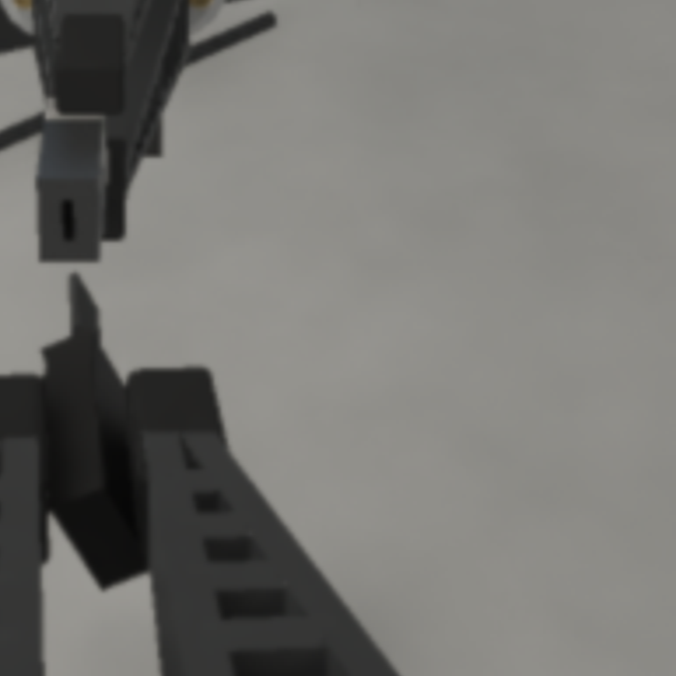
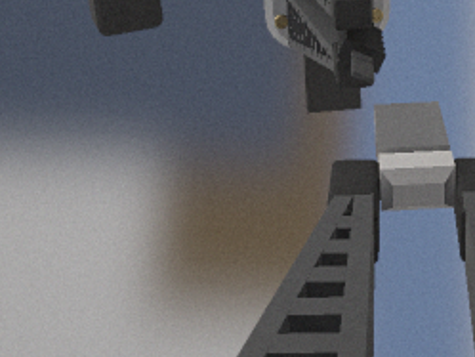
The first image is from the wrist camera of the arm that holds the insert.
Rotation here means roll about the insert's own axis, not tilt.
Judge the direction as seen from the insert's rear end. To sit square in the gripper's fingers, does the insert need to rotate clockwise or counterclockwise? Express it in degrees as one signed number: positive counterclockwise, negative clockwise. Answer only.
-25
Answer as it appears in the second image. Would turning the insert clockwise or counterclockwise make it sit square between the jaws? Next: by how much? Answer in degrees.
25° counterclockwise
